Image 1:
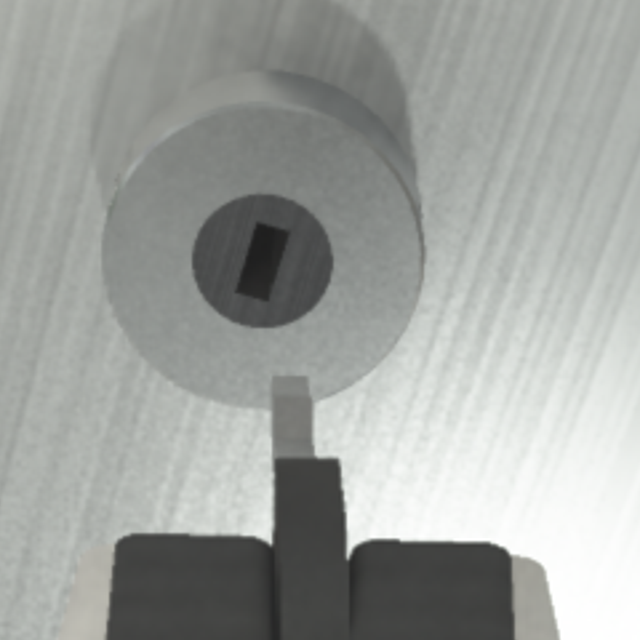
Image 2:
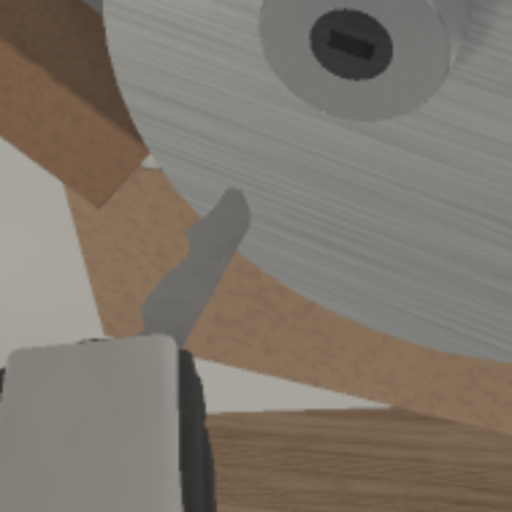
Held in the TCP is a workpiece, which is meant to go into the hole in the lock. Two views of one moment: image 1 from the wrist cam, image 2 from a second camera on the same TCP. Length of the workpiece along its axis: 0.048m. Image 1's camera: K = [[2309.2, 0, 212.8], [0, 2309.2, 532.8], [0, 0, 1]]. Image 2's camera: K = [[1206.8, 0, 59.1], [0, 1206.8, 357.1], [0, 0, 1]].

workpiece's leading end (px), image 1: (289, 388)
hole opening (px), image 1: (262, 262)
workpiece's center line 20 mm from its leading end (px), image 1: (297, 507)
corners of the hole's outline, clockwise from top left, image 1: (256, 221), (290, 231), (268, 302), (234, 292)
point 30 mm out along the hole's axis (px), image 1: (250, 392)
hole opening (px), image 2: (350, 45)
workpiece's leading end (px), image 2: (235, 196)
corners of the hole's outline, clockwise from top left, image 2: (330, 29), (376, 44), (370, 61), (326, 46)
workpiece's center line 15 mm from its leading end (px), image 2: (189, 275)
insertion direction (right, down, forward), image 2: [0.44, -0.74, 0.51]
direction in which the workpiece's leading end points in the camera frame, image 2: [0.45, -0.71, 0.55]
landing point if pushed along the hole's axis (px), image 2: (329, 25)
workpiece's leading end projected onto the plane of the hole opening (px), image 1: (297, 229)

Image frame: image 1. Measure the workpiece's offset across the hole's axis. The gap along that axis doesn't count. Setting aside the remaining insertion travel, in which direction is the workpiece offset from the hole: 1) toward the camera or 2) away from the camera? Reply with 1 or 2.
1

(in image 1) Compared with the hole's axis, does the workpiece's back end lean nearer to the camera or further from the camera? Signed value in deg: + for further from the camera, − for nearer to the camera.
0

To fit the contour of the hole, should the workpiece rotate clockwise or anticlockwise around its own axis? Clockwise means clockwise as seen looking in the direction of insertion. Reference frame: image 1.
clockwise

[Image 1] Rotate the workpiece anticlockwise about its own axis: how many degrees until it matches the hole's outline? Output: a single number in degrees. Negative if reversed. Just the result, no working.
-15
